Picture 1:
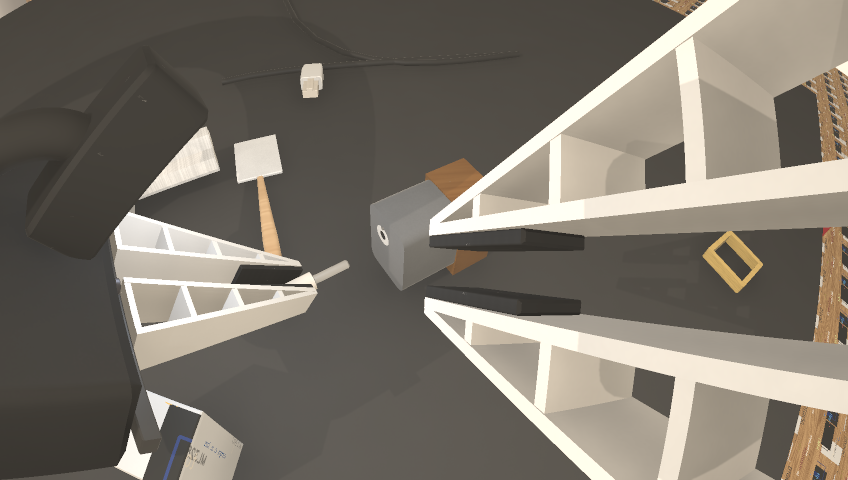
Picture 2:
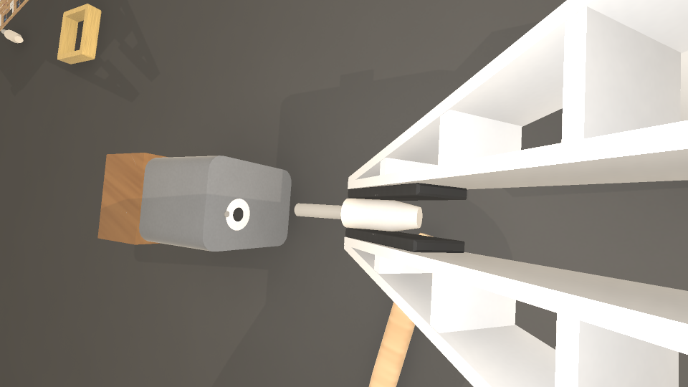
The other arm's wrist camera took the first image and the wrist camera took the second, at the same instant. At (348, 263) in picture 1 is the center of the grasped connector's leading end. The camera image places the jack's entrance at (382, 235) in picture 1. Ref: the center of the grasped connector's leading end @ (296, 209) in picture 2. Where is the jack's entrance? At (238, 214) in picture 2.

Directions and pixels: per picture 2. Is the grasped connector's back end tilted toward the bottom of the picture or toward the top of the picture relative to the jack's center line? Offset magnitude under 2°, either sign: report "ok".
ok

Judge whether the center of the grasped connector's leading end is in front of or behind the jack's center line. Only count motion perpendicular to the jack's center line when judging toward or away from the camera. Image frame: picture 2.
behind

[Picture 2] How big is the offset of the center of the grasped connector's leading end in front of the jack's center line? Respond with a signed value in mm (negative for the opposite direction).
-4.2

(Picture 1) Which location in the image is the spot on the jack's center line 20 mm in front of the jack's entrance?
(345, 253)

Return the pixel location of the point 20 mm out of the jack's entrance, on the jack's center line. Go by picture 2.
(286, 218)

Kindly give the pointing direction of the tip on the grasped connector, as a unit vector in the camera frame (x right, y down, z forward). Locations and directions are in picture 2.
[-0.88, -0.03, 0.47]

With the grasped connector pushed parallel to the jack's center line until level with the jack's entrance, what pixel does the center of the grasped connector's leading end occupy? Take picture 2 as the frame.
(248, 206)

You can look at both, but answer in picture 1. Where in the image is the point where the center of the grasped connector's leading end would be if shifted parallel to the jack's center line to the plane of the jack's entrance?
(386, 245)

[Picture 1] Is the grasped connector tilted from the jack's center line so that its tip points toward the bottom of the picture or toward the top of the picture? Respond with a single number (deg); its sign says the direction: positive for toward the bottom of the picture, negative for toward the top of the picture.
0
